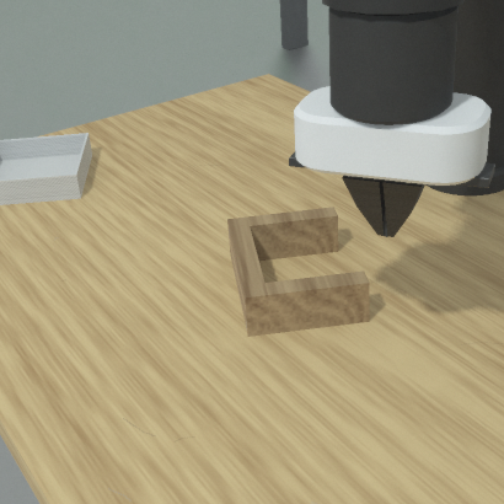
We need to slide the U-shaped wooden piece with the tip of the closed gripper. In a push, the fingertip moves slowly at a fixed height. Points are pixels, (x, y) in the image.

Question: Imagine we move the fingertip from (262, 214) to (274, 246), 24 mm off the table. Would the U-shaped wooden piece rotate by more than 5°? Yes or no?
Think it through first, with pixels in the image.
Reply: In the image, it goes mostly down.
The center of mass is at (278, 269). Projected to the push's height, it's at (278, 260).
The push's line passes through the center of mass.
Pushing down, through the center of mass, slides it with almost no turn.
Answer: No
